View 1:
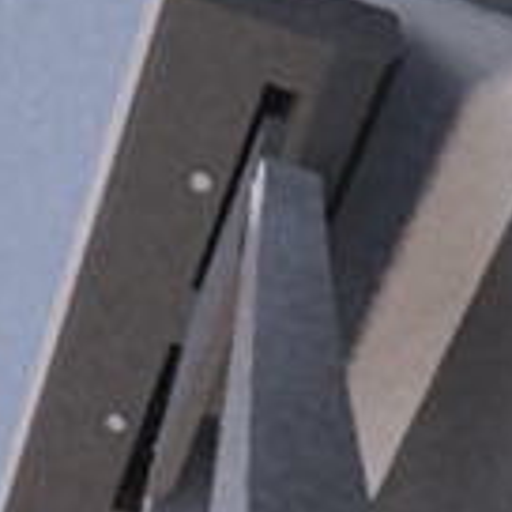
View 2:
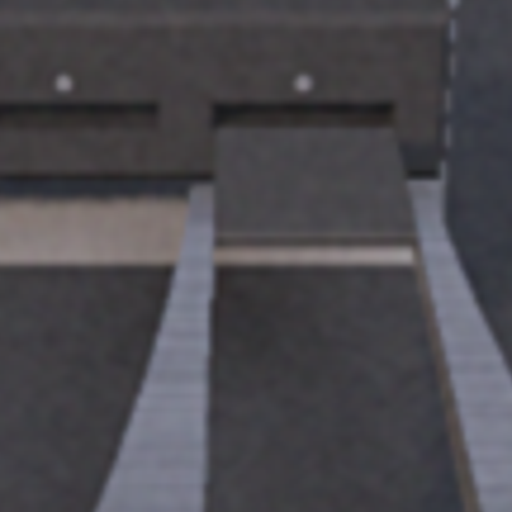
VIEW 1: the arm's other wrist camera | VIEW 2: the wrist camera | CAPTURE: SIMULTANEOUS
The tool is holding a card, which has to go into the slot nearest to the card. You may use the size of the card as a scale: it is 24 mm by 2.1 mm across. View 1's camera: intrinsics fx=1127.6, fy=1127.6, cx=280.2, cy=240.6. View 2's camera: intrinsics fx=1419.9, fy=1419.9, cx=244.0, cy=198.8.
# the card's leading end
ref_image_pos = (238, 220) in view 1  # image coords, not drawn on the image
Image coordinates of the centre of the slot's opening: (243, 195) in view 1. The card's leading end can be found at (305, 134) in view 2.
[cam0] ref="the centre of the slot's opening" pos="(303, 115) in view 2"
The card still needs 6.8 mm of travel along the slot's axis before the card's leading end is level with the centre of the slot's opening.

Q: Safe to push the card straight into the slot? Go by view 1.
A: Yes. It's lined up and straight, so push it straight in.
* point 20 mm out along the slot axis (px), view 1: (225, 278)
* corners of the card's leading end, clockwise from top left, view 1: (266, 113), (286, 121), (211, 318), (193, 312)
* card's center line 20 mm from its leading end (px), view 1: (217, 312)
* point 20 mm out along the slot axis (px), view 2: (308, 174)
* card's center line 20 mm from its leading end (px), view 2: (311, 197)
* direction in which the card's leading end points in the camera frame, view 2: [0.00, -0.43, 0.90]
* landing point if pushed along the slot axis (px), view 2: (303, 115)
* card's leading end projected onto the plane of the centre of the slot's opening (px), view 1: (243, 195)

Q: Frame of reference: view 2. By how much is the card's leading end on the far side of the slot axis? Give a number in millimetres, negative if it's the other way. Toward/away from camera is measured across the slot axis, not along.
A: 0.0

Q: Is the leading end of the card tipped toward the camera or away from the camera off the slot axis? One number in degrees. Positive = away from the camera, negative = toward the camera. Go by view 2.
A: 0
